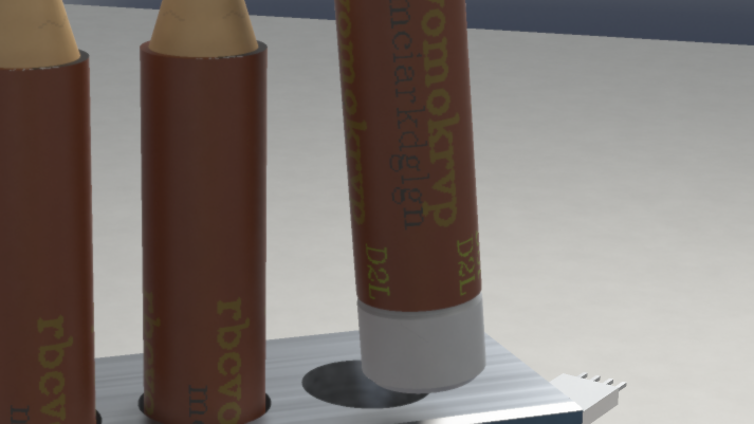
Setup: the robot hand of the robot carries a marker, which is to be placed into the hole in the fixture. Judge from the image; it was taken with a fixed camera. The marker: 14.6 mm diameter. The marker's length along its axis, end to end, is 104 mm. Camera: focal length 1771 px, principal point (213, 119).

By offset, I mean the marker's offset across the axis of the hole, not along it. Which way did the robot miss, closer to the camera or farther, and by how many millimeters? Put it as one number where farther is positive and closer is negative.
-7.4 mm
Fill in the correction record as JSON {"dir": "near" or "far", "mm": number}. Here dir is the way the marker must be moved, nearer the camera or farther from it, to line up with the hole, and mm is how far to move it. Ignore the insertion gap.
{"dir": "far", "mm": 7.4}
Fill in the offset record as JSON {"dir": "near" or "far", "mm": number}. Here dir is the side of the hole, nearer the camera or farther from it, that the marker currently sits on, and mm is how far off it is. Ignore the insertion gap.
{"dir": "near", "mm": 7.4}
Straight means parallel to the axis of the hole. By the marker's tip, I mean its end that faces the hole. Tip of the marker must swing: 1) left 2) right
1
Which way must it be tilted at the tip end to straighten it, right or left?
left
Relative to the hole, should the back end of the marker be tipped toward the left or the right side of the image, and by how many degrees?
Toward the right side, 5 degrees
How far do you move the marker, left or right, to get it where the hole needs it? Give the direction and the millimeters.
6.9 mm left
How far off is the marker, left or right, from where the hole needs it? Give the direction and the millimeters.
6.9 mm right
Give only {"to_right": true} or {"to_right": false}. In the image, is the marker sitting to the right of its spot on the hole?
{"to_right": true}
